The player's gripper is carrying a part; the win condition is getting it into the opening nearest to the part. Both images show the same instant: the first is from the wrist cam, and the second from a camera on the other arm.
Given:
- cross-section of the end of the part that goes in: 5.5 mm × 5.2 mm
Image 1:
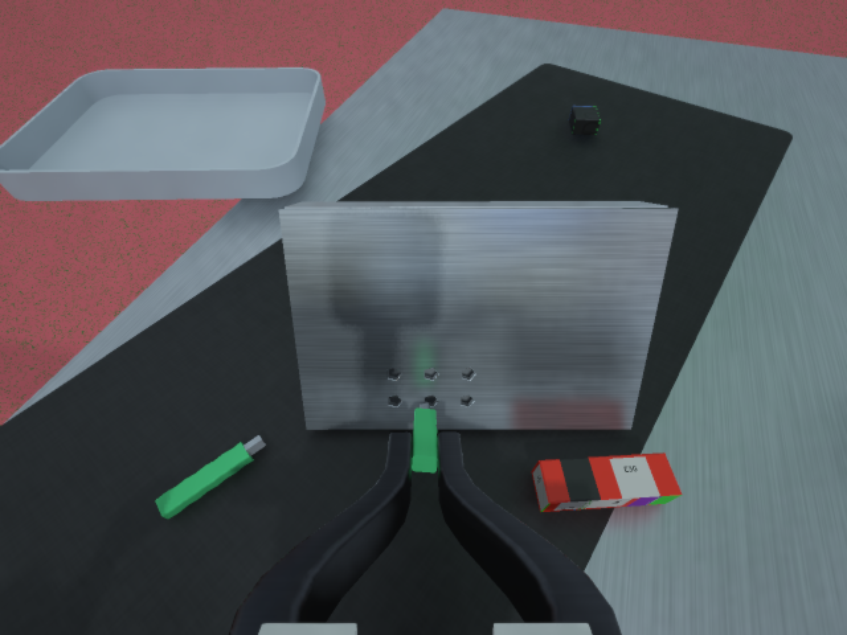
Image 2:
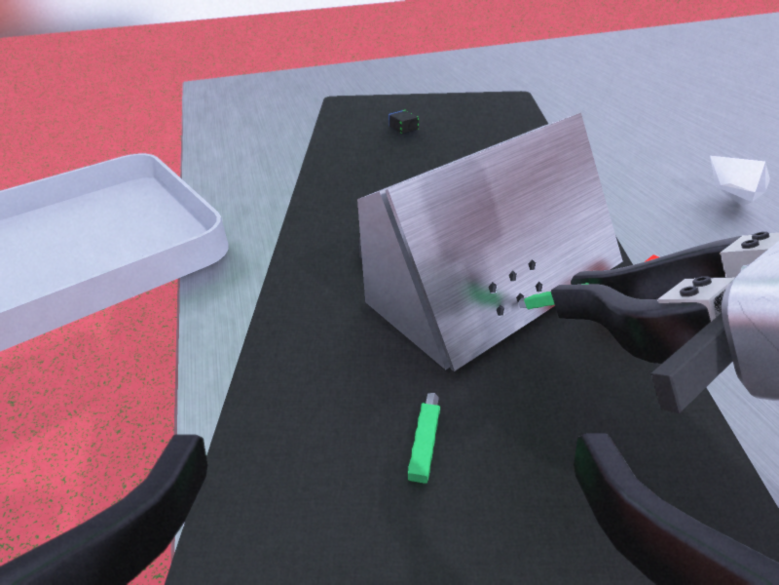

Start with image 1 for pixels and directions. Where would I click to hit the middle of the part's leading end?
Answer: [425, 408]
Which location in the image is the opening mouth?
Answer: [430, 401]
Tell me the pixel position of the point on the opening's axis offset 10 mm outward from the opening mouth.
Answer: [431, 415]
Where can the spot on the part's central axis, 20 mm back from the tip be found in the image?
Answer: [424, 430]
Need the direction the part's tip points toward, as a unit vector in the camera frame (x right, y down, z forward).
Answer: [0.01, -0.20, 0.98]
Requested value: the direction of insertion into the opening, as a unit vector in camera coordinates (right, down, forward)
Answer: [0.00, -0.36, 0.93]
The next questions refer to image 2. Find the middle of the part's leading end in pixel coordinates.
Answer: [522, 303]
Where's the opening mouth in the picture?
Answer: [520, 298]
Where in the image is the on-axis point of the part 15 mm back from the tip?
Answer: [542, 299]
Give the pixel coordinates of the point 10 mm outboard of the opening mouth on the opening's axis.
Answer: [534, 298]
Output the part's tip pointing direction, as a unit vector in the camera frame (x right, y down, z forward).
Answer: [-0.44, 0.15, 0.89]
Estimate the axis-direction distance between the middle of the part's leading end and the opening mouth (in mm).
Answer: 2.6 mm
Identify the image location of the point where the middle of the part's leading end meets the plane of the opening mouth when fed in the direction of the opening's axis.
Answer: [518, 303]
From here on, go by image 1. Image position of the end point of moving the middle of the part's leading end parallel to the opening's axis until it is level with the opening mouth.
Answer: [425, 404]
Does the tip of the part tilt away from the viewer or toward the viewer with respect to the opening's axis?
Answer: Away
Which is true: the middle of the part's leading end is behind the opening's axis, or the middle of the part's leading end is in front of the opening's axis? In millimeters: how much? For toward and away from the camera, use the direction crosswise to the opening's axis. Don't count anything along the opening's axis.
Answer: Behind, 1.7 mm
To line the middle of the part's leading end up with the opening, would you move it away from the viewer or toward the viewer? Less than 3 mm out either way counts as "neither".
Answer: neither
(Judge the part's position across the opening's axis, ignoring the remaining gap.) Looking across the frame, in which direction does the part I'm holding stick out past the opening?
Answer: To the left.
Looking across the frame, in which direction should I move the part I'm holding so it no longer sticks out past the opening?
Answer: To the right.
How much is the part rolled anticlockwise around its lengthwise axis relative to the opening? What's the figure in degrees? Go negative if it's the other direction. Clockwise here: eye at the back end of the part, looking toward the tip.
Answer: -5
